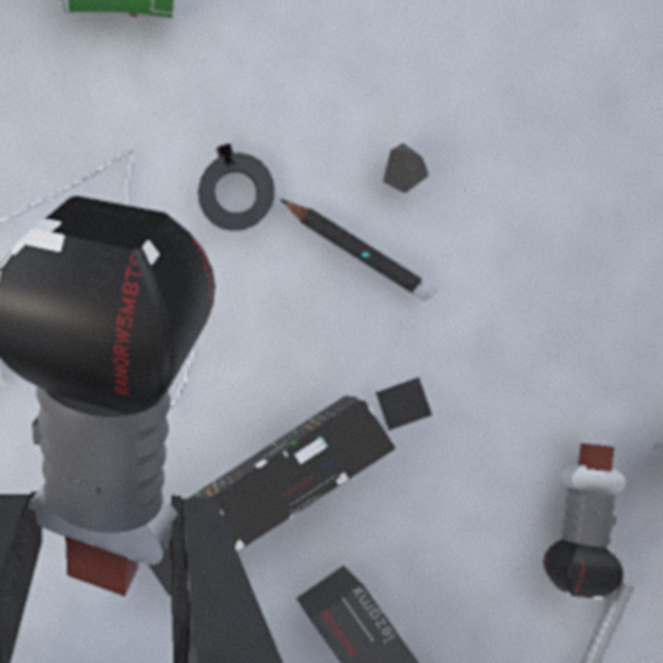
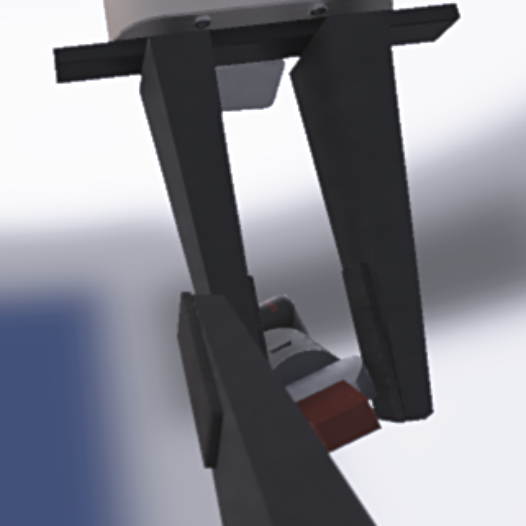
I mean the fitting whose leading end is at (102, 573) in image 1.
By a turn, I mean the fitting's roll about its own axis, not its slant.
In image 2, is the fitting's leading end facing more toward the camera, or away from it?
Toward
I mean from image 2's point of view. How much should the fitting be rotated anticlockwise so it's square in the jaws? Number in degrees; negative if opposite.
-19.7
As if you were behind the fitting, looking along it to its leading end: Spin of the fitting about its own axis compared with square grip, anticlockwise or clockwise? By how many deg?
Clockwise, 19.7°
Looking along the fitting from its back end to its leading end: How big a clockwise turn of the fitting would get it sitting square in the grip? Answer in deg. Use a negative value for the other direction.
-19.7
